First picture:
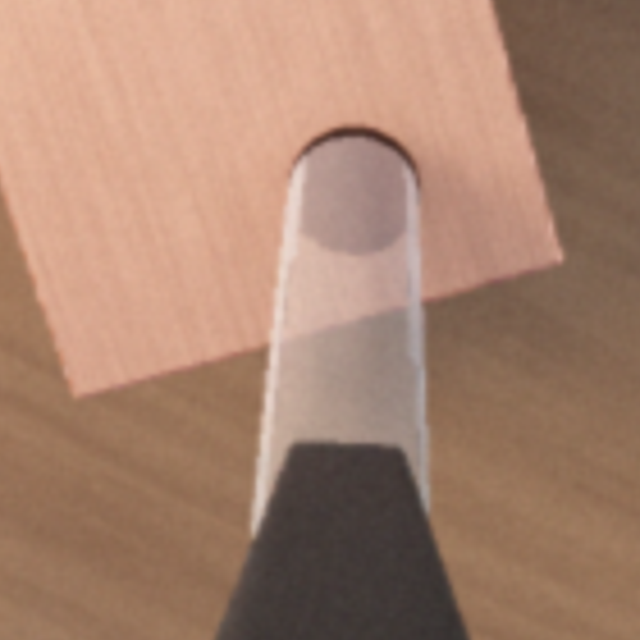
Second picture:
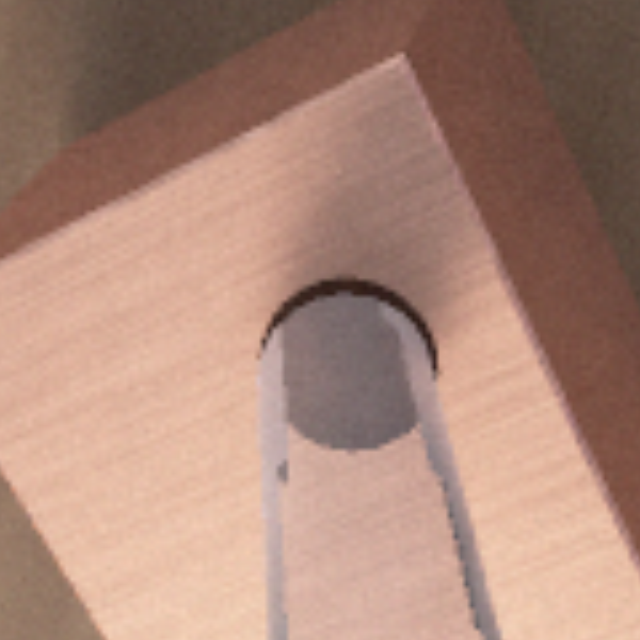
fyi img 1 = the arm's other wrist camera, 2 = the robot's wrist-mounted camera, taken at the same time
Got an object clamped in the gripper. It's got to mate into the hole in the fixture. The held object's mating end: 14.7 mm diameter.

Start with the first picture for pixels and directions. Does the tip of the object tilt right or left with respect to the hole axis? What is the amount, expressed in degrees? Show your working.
Tip at [352, 192]
50 mm back along its center line: [344, 432]
If it were straight, that would be at [355, 327]
The difference has a component of 12.9 px left
At about 11.35 px/mm, that's 12.9 / 11.35 = 1.1 mm
Its back end leans asin(1.1 / 50) = 1° that way, so its tip points right
Answer: right, 1 degree
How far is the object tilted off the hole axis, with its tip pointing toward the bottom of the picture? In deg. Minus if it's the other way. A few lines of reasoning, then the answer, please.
Tip at [352, 192]
50 mm back along its center line: [344, 432]
If it were straight, that would be at [355, 327]
The difference has a component of 108.2 px toward the bottom of the picture
At about 10.66 px/mm, that's 108.2 / 10.66 = 10.2 mm
Its back end leans asin(10.2 / 50) = 12° that way, so its tip points toward the top of the picture
Answer: -12
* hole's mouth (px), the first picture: [354, 191]
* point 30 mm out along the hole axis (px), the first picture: [356, 262]
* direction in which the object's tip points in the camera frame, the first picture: [-0.02, -0.41, 0.91]
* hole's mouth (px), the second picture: [348, 366]
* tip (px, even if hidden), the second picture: [343, 375]
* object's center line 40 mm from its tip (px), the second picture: [374, 583]
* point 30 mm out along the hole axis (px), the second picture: [285, 516]
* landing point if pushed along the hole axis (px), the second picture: [346, 369]
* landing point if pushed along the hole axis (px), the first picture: [352, 189]
